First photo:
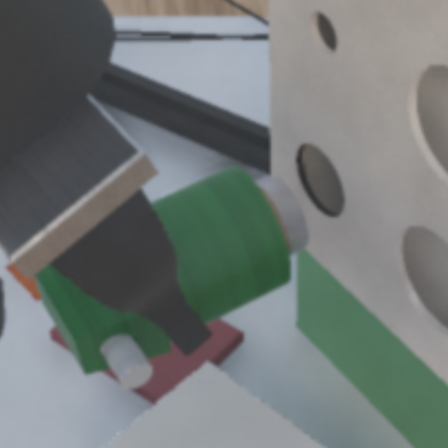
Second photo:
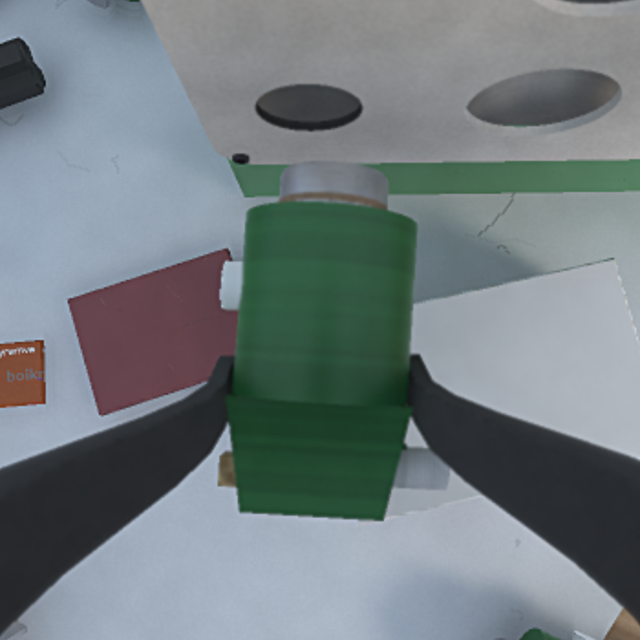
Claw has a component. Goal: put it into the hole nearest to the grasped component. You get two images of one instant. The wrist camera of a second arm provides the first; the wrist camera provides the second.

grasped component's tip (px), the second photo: [335, 176]
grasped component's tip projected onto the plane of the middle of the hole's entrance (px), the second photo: [334, 108]
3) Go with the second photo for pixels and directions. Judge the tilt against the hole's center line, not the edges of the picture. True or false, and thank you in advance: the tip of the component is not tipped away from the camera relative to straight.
True
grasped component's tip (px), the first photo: [288, 211]
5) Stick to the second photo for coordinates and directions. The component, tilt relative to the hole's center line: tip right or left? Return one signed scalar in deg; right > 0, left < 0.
+5
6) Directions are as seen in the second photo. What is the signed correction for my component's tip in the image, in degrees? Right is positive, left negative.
-5°
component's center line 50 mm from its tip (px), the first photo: [111, 295]
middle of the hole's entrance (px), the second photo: [309, 109]
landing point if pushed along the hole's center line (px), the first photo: [331, 190]
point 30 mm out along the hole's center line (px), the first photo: [225, 226]
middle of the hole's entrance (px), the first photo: [319, 180]
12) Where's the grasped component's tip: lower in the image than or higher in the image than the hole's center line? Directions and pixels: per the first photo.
lower
